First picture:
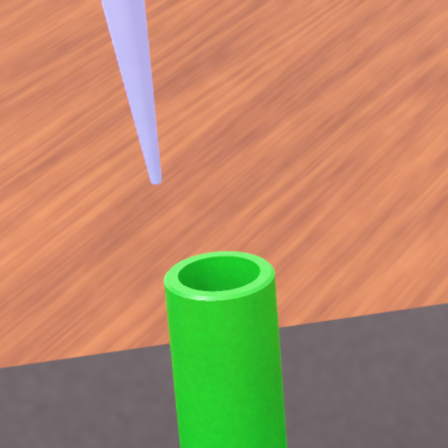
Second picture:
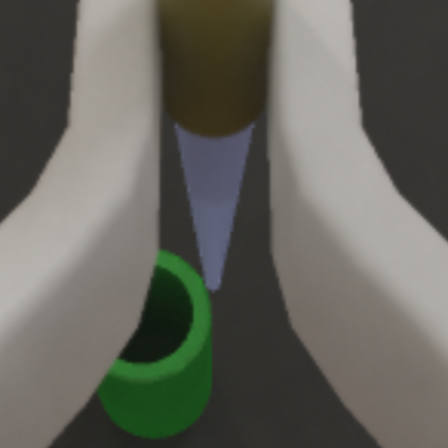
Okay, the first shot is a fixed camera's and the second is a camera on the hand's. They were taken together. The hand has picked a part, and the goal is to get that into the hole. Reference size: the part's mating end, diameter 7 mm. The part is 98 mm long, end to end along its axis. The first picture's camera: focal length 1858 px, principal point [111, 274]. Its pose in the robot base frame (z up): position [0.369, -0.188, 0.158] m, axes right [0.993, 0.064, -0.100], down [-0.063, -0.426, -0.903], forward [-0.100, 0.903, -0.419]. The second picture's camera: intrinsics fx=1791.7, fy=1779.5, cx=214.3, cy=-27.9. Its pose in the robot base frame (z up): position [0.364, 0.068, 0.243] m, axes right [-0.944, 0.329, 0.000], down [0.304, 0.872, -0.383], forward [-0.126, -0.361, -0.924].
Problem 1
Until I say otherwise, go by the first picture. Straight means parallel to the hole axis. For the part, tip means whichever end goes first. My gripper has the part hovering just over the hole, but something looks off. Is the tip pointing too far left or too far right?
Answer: Too far right.
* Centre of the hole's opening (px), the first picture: [219, 273]
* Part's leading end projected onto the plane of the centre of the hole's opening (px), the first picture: [165, 269]
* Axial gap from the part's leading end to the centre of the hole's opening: 12 mm

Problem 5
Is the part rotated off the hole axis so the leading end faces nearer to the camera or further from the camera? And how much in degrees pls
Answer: Further, 9.0°
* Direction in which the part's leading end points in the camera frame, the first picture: [0.17, 0.82, 0.55]
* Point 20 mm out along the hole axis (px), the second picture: [134, 269]
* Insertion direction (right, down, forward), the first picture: [0.10, 0.90, 0.42]
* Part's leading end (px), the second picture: [212, 283]
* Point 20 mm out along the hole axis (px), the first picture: [206, 127]

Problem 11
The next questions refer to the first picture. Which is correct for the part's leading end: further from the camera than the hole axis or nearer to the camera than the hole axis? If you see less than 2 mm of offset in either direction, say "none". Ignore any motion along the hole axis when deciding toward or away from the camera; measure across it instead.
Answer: Further

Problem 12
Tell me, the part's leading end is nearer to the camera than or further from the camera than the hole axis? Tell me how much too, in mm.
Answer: Further, 3 mm
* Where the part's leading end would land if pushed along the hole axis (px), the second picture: [212, 310]
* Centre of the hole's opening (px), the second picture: [142, 313]
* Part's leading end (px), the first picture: [156, 181]
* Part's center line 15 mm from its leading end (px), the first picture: [137, 78]
